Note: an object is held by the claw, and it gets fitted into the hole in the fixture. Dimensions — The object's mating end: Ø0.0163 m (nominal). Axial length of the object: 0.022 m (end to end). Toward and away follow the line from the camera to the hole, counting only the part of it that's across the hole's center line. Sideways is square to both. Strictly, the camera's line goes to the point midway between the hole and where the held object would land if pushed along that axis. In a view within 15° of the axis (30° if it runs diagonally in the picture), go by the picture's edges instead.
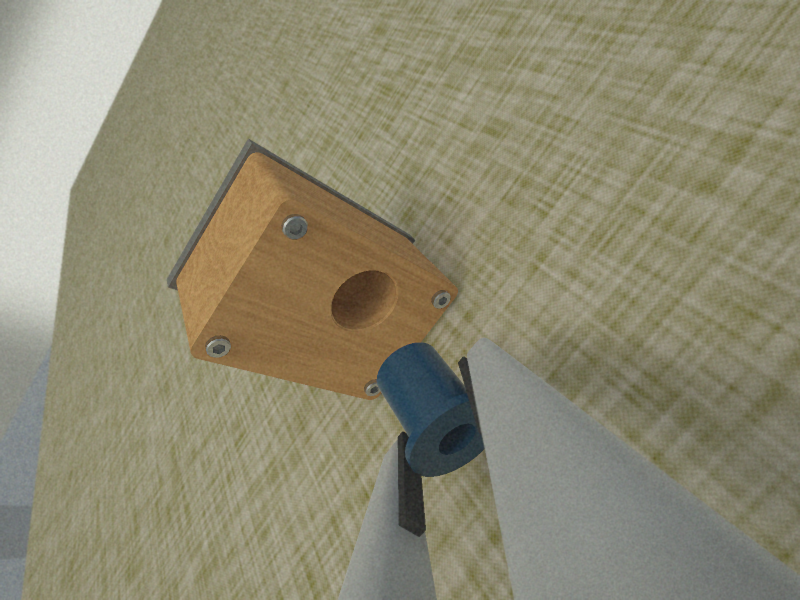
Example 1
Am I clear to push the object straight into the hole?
Not yet. Move the object 1 mm right. Then slide it straight in.
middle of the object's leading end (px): (407,369)
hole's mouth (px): (365,302)
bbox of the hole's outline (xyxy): [332, 271, 396, 330]
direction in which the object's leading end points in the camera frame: [-0.44, -0.54, 0.72]
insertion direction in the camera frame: [-0.43, -0.54, 0.72]
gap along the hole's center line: 28 mm
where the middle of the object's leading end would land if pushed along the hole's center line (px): (362,305)
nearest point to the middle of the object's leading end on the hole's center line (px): (411,365)
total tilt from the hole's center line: 0°
